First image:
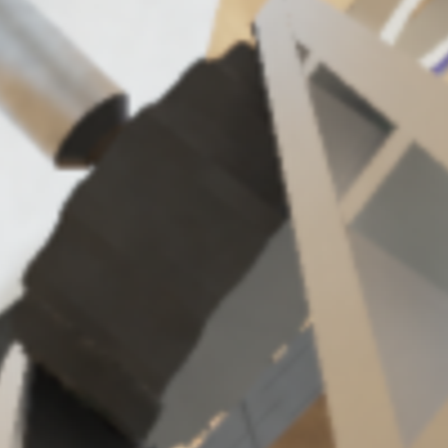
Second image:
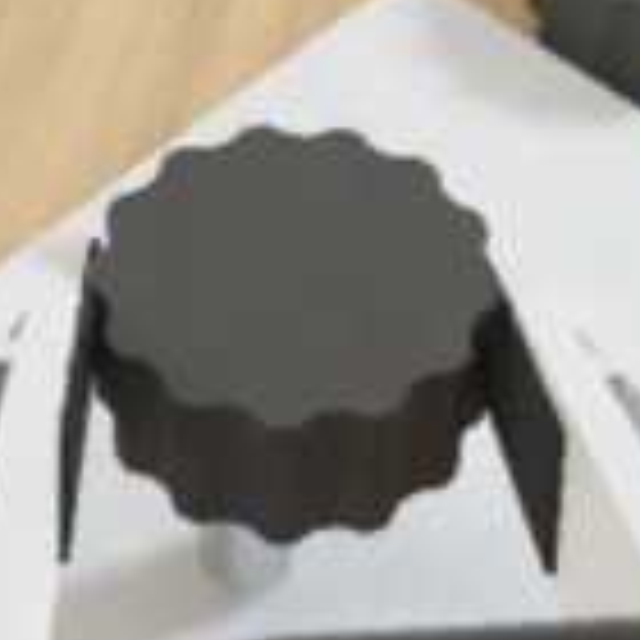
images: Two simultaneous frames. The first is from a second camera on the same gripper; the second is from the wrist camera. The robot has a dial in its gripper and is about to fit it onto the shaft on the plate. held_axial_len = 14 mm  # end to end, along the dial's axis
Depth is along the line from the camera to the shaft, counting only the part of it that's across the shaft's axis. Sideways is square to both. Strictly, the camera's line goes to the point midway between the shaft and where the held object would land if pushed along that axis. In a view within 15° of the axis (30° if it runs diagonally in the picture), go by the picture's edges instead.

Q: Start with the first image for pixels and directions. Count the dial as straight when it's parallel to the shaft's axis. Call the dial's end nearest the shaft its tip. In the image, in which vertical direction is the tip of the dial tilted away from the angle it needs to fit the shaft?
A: Down
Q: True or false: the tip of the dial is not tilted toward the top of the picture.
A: True
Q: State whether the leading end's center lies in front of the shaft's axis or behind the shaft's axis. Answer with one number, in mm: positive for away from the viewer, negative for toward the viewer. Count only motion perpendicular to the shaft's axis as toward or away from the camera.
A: 1.6
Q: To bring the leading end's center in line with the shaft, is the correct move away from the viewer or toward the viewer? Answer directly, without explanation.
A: toward
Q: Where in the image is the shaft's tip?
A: [107, 146]
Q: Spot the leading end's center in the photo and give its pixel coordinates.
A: [139, 198]
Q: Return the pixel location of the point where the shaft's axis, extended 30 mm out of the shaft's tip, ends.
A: [379, 413]
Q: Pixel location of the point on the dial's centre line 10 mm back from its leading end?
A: [236, 275]
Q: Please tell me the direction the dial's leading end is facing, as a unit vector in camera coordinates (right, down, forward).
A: [-0.75, -0.56, 0.34]
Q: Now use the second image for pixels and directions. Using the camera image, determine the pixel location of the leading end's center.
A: [291, 383]
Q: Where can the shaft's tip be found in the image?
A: [266, 427]
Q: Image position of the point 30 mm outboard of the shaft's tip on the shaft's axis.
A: [307, 174]
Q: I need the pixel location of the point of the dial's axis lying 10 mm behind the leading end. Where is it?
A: [292, 298]
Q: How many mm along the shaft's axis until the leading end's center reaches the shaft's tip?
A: 4.5 mm
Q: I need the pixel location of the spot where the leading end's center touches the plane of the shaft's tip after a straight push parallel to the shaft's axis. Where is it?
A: [285, 416]
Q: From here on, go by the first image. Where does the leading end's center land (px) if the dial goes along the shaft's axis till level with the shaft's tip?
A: [101, 161]
